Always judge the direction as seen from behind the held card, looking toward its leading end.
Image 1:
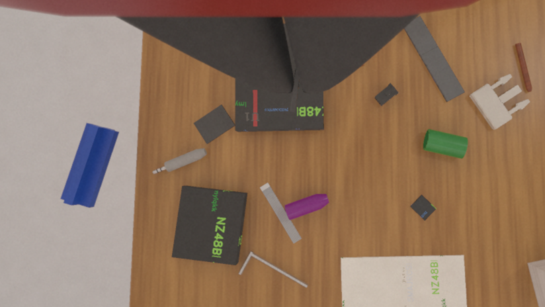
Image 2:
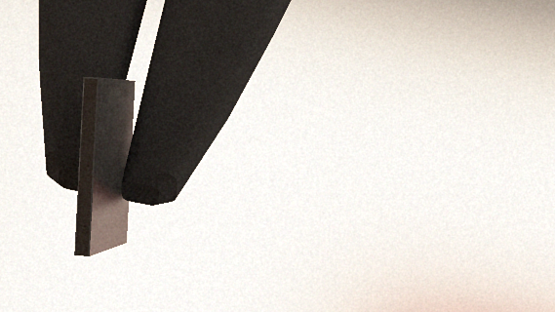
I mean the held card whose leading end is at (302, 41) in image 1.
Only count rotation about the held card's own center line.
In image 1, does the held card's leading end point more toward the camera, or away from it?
away
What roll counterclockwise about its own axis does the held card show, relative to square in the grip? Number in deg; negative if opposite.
-8
